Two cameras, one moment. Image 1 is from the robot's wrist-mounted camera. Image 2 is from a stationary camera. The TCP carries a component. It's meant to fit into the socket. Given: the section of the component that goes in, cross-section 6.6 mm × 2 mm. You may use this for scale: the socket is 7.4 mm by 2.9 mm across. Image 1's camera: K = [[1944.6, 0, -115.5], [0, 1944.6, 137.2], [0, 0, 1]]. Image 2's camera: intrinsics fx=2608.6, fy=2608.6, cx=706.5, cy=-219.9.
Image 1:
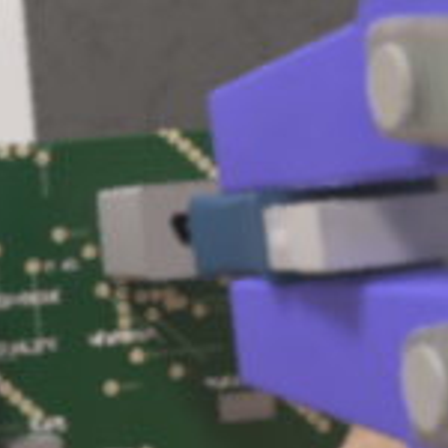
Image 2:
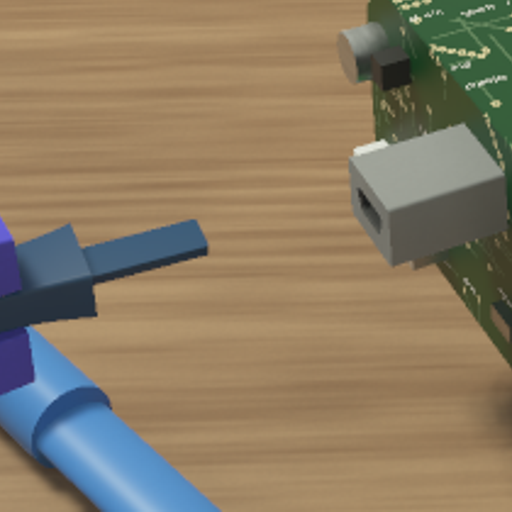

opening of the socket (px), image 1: (210, 227)
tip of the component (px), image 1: (224, 230)
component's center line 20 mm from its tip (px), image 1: (287, 230)
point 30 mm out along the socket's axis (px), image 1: (321, 222)
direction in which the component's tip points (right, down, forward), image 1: [-0.06, 0.05, 1.00]
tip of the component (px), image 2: (203, 238)
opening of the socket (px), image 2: (369, 212)
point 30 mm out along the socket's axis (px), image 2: (143, 282)
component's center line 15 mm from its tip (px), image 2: (85, 269)
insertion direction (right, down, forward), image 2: [0.88, -0.22, 0.43]
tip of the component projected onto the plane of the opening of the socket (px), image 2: (354, 191)
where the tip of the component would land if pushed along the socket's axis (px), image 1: (158, 233)
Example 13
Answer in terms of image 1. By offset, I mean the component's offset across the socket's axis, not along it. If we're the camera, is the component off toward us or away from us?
toward us
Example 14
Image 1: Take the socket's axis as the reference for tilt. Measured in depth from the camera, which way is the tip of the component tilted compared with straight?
Away from the camera
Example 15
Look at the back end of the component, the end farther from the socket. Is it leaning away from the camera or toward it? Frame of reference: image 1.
Toward it
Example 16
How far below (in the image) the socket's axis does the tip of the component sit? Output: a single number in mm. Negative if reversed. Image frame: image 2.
-3
